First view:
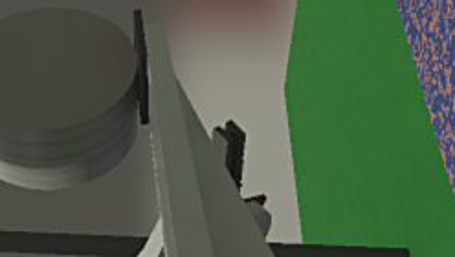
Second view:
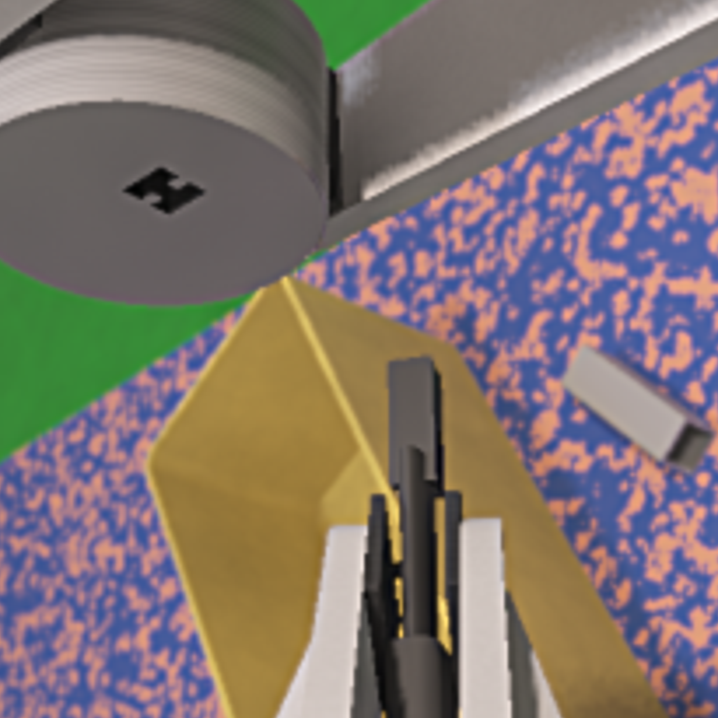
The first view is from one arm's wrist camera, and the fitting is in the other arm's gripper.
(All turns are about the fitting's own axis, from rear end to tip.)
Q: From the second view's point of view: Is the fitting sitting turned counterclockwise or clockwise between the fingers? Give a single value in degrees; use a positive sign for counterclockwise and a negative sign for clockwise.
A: 9

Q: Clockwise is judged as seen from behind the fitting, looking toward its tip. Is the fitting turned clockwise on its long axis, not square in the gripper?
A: No

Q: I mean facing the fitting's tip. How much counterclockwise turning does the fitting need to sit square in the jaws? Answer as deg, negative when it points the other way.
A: 9
